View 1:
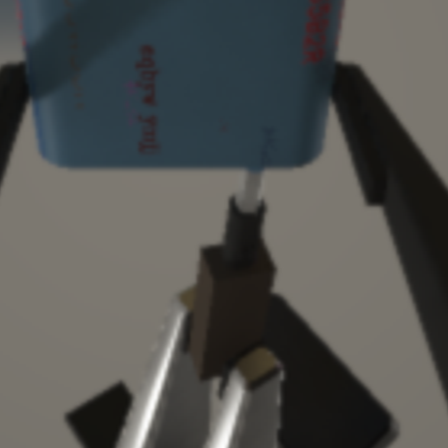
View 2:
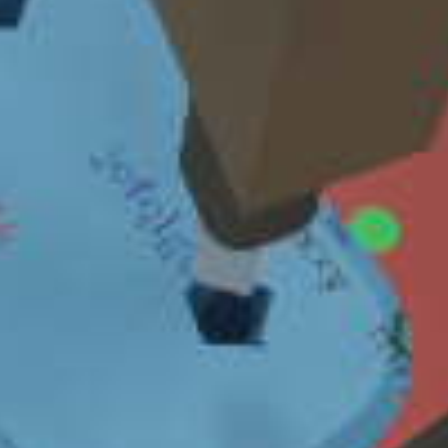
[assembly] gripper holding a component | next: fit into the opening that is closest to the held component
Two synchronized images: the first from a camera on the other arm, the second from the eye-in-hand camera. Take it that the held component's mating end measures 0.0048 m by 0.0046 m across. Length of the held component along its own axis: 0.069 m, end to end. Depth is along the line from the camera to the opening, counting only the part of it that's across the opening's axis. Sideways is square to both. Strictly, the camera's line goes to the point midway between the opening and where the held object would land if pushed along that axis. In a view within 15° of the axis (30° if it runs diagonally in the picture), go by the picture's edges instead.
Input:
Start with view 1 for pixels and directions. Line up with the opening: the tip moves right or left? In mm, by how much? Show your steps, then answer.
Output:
Tip at (254, 164), opening at (263, 141)
Gap along the axis ≈ 5.9 mm
Pushed straight in, it lands at (256, 140)
Its miss has a component of 6.9 px left
Scale that way ≈ 5.51 px/mm
Offset = 6.9 / 5.51 = 1.3 mm
=> 1.3 mm right
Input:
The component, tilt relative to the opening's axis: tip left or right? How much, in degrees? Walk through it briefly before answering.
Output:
Tip at (254, 164)
50 mm back along its center line: (228, 315)
If it were straight, that would be at (242, 324)
The difference has a component of 14.3 px left
At about 4.45 px/mm, that's 14.3 / 4.45 = 3.2 mm
Its tail end leans asin(3.2 / 50) = 4° that way, so its tip points right
=> 4° right
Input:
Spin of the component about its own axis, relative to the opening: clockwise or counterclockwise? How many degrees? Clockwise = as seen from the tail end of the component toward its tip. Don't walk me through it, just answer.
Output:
16° clockwise
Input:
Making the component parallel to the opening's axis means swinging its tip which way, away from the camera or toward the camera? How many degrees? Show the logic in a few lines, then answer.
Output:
Tip at (254, 164)
50 mm back along its center line: (228, 315)
If it were straight, that would be at (242, 324)
The difference has a component of 7.3 px away from the camera
At about 3.71 px/mm, that's 7.3 / 3.71 = 2.0 mm
Its tail end leans asin(2.0 / 50) = 2° that way, so its tip points toward the camera
=> 2° away
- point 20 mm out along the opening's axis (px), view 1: (257, 215)
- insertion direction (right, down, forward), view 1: [0.00, -0.77, -0.64]
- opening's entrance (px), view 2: (229, 306)
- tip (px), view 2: (230, 255)
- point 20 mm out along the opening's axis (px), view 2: (288, 187)
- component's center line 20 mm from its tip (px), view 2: (261, 118)
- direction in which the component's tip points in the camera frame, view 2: [-0.01, 0.50, 0.87]
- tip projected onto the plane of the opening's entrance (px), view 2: (215, 288)
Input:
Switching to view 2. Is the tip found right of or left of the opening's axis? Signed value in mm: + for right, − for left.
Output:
-1.1
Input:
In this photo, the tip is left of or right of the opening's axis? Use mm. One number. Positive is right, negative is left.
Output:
-1.1
